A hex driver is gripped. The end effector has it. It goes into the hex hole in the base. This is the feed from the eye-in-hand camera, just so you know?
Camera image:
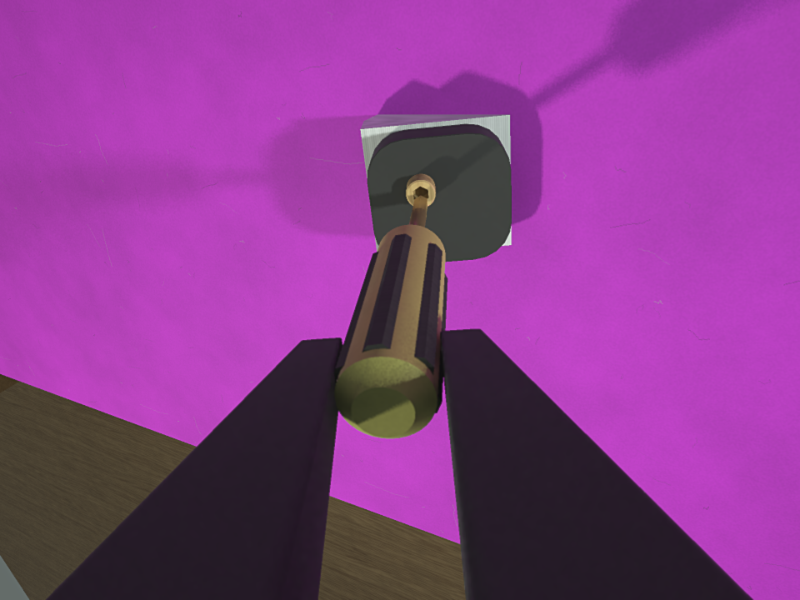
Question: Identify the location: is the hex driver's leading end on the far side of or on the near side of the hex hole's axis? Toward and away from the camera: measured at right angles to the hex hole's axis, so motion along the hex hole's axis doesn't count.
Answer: Far side
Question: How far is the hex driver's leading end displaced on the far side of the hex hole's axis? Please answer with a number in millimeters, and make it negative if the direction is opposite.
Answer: +1.7
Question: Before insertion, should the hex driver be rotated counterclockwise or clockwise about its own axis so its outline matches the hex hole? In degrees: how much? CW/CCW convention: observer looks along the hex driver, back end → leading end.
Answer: Counterclockwise, 1°
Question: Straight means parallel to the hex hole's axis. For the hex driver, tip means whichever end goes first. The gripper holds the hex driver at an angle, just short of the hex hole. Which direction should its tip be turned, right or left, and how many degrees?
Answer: Left, 3 degrees
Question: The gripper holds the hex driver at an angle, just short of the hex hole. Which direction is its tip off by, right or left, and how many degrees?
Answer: Right, 3 degrees
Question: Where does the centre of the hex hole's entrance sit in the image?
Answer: (420, 194)
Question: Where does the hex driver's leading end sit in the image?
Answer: (421, 202)
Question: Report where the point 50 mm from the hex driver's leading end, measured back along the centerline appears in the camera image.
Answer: (405, 286)
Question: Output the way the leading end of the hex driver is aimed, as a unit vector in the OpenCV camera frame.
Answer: [0.09, -0.48, 0.87]
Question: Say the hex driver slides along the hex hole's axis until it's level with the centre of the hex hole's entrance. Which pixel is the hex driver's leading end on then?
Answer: (421, 200)
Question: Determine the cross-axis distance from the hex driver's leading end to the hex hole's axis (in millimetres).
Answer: 1.7 mm
